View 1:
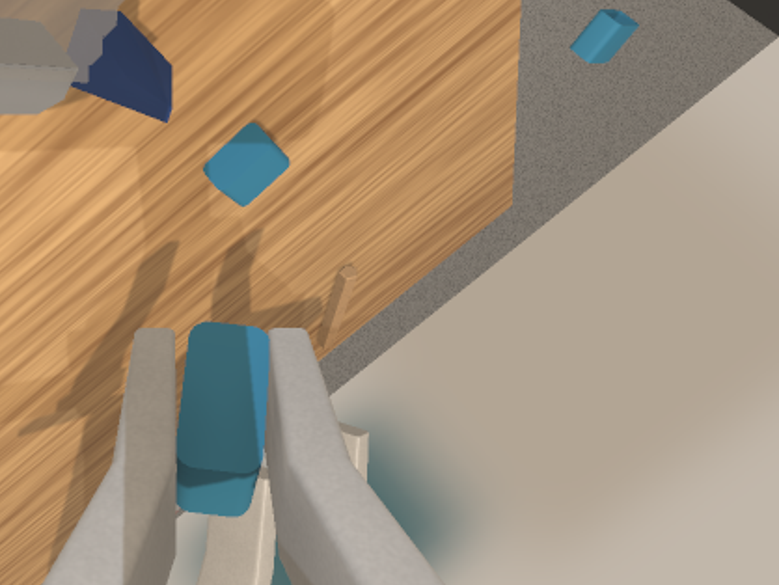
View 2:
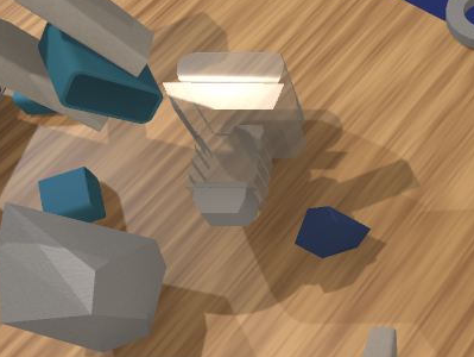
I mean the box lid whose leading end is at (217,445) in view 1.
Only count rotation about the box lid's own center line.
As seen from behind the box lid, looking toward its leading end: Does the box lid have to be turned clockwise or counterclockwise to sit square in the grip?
counterclockwise
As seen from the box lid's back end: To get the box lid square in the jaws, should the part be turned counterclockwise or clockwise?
counterclockwise
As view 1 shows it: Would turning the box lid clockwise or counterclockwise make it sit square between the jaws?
counterclockwise
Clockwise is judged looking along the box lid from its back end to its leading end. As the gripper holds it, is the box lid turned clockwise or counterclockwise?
clockwise
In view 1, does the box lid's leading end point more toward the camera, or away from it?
away
